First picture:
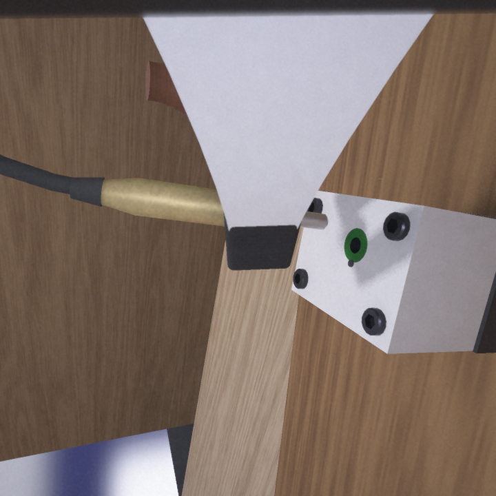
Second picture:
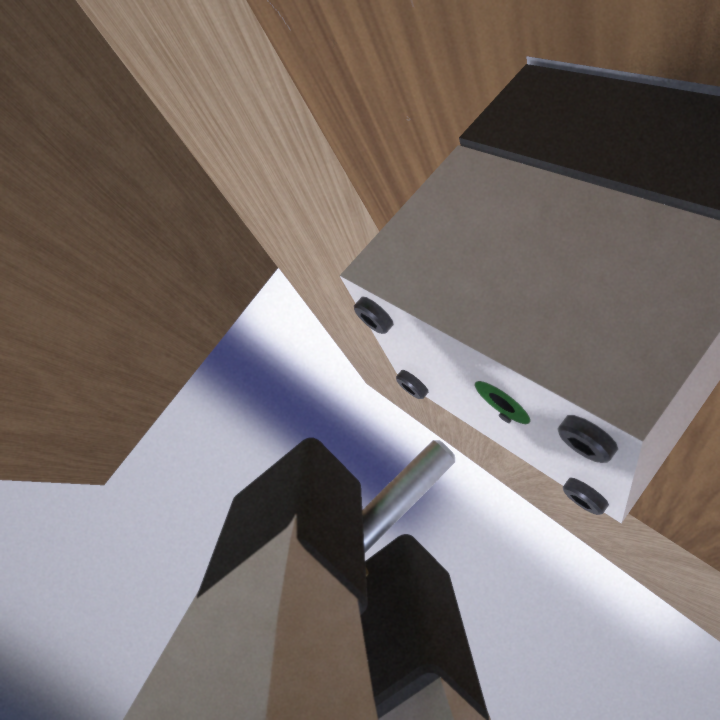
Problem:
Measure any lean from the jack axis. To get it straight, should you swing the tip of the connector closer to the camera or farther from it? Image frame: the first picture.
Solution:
farther

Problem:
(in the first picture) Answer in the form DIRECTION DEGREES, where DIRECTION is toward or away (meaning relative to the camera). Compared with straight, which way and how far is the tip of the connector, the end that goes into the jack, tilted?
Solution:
toward 7

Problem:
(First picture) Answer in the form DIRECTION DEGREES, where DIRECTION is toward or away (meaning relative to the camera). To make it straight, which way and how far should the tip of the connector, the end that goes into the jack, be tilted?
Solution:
away 7

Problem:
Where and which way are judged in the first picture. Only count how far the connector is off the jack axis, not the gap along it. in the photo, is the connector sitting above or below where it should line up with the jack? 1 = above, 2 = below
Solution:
1

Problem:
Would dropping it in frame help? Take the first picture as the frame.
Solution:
Yes
